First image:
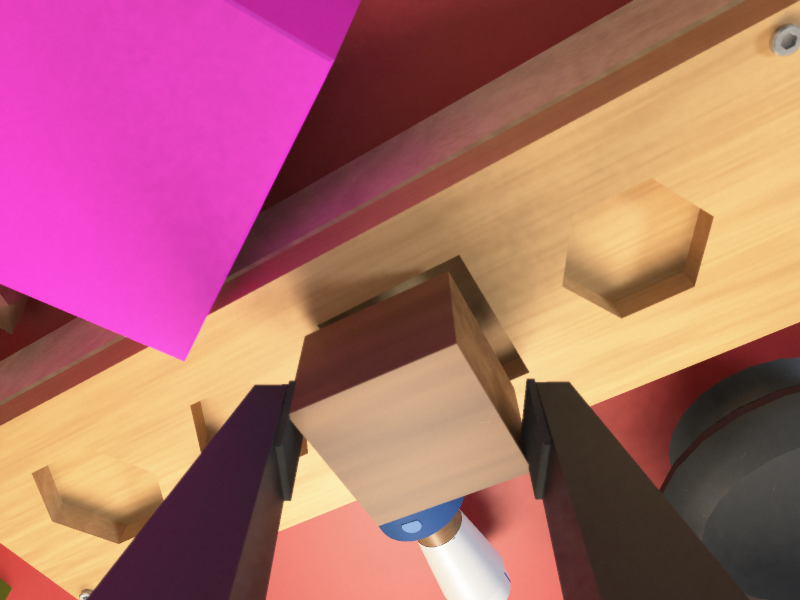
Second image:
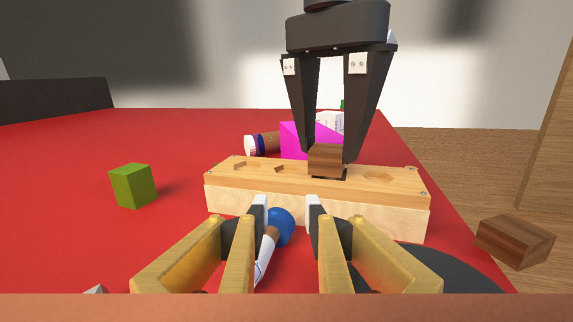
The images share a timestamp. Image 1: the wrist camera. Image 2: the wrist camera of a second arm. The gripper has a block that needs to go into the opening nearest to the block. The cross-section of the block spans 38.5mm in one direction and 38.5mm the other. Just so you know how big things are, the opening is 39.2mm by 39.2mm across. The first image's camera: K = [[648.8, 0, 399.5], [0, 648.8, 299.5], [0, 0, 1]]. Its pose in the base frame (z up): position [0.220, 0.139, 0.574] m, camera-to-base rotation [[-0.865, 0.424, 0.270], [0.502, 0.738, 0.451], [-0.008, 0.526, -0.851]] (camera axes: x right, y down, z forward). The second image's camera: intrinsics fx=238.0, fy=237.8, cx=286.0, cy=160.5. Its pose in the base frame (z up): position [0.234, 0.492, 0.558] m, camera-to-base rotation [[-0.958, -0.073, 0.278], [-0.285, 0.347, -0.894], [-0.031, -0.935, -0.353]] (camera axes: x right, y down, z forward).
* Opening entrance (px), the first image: (425, 349)
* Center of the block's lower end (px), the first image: (412, 362)
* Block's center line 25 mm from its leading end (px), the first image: (413, 433)
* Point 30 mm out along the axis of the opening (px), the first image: (429, 433)
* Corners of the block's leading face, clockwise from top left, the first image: (304, 335), (448, 271), (514, 388), (381, 439)
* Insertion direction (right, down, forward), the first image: [0.01, -0.53, 0.85]
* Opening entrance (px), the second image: (329, 172)
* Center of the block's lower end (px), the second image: (326, 170)
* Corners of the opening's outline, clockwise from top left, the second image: (316, 165), (347, 168), (345, 181), (310, 177)
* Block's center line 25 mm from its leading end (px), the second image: (327, 150)
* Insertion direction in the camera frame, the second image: [0.03, 0.94, 0.35]
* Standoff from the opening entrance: 3.2 mm
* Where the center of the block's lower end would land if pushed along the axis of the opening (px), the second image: (326, 172)
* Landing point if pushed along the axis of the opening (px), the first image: (412, 355)

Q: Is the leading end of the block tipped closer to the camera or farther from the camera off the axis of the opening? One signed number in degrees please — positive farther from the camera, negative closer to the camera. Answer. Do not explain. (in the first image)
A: 0

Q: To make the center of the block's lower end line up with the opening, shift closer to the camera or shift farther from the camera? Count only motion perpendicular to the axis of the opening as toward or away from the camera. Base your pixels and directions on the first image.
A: Closer

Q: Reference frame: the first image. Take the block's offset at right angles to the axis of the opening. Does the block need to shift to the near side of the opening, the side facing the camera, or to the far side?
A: near

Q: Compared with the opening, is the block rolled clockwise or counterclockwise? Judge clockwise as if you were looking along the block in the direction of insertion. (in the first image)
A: Clockwise

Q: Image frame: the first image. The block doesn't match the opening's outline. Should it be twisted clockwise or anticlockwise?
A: anticlockwise

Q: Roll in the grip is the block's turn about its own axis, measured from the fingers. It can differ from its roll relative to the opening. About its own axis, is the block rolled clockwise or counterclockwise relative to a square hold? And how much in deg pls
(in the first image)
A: Counterclockwise, 27°

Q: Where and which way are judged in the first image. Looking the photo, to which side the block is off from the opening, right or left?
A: Left

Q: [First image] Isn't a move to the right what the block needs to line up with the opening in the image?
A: Yes

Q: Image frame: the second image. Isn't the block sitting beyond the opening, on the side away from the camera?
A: Yes

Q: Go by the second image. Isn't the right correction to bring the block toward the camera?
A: Yes
